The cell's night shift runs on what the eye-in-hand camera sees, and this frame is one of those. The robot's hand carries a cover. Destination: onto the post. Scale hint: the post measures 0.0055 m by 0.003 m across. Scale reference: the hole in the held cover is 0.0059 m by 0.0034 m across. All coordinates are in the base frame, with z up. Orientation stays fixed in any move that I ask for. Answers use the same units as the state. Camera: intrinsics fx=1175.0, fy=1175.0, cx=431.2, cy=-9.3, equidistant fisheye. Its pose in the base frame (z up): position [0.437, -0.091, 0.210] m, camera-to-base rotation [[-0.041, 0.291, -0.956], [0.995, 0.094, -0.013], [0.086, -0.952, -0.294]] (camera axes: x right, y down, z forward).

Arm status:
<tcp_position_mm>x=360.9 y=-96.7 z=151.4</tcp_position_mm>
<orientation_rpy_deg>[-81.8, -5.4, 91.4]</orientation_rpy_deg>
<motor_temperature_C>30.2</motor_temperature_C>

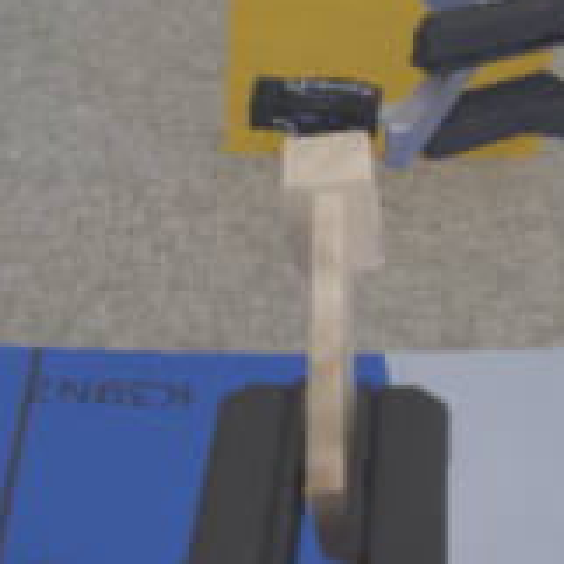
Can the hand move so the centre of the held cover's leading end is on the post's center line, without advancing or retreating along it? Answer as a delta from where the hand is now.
x=0.5 y=2.1 z=-2.4

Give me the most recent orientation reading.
[-81.8, -5.4, 91.4]

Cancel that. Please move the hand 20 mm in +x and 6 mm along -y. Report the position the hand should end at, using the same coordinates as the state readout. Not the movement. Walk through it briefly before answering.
Now at x=360.9 y=-96.7 z=151.4
Move by x=20.0 y=-6.0 z=0.0
x: 360.9 + 20.0 = 380.9
y: -96.7 - 6.0 = -102.7
z: 151.4 + 0.0 = 151.4
Answer: x=380.9 y=-102.7 z=151.4
